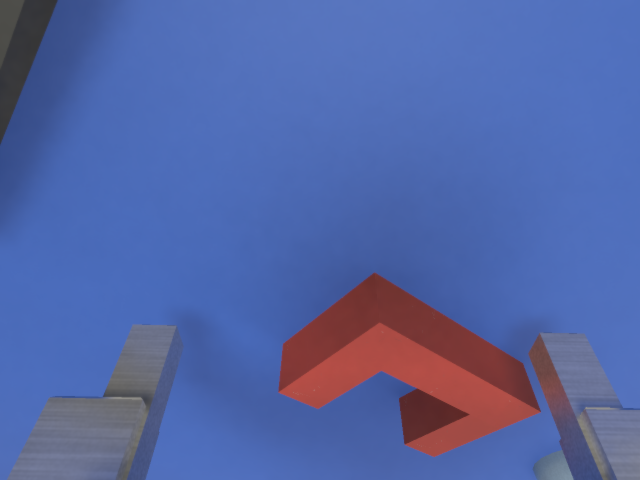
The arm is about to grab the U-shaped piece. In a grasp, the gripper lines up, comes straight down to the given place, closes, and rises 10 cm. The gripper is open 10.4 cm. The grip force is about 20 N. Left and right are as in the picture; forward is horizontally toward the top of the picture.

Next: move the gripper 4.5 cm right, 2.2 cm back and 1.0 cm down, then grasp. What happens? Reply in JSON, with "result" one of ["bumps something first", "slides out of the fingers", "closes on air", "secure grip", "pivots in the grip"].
{"result": "bumps something first"}
